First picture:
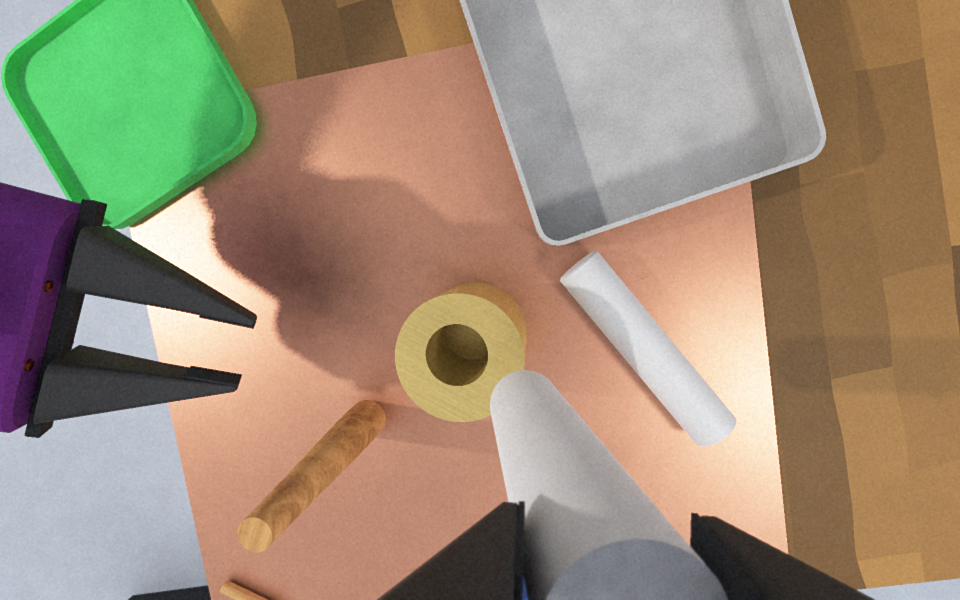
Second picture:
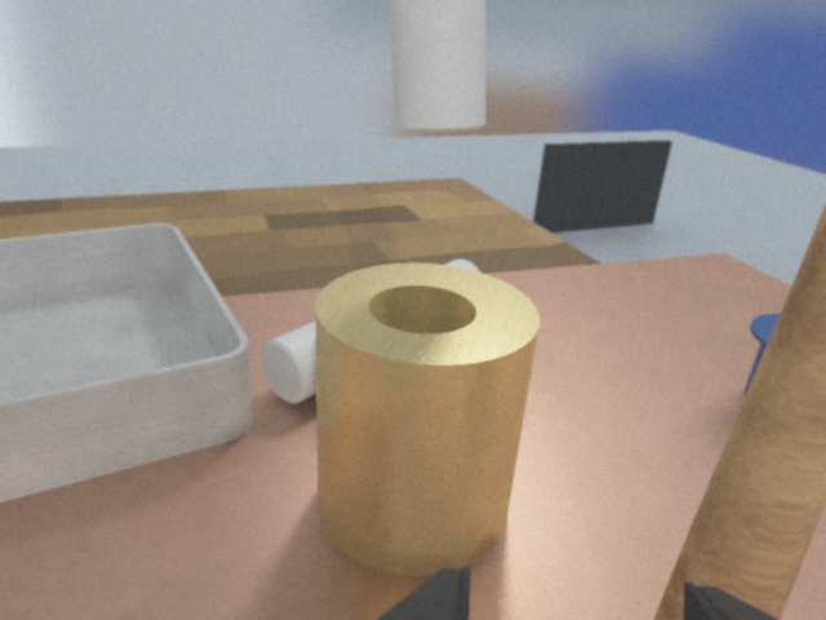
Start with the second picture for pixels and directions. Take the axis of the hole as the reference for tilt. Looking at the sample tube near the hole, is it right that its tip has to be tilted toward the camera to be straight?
No
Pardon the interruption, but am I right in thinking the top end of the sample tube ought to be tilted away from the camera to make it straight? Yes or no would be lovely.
No
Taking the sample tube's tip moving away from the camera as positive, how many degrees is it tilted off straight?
-7°
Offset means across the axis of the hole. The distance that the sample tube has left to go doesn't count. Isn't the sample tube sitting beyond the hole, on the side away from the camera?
Yes
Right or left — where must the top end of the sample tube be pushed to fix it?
It must be pushed to the right.
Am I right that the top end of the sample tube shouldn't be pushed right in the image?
No
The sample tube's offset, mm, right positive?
1.2 mm
